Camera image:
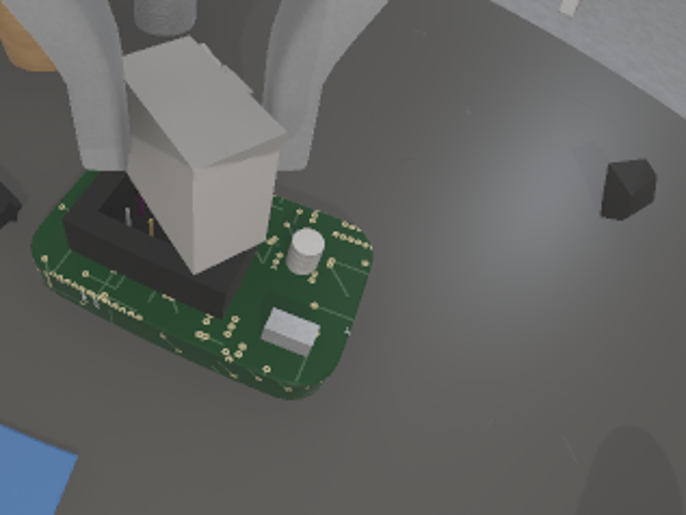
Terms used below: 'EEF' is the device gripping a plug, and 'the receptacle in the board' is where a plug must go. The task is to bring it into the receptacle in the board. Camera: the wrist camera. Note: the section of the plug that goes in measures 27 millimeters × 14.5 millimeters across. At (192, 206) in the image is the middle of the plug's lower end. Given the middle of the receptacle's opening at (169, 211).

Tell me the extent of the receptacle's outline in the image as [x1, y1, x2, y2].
[97, 166, 241, 262]

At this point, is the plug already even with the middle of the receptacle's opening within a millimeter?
No

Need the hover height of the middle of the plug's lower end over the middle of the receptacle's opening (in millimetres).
15.0

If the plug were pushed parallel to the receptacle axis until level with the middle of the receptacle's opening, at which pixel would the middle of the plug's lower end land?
(189, 250)

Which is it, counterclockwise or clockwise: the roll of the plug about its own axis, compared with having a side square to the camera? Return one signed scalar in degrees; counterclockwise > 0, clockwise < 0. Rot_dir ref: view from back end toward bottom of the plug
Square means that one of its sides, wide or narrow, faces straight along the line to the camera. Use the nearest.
29

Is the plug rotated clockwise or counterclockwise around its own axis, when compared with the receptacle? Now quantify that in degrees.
35° clockwise

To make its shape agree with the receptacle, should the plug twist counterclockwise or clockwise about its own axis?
Counterclockwise

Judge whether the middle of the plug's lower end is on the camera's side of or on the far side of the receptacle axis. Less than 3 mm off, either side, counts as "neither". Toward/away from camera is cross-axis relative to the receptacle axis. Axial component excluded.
Camera's side

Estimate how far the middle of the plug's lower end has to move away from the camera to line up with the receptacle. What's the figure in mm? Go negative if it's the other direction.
10.2

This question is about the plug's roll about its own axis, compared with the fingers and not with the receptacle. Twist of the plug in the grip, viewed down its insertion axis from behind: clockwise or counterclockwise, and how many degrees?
Counterclockwise 29°

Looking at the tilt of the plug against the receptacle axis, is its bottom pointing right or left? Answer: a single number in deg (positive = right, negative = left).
2

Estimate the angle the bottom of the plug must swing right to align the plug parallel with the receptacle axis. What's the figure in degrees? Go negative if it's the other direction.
-2
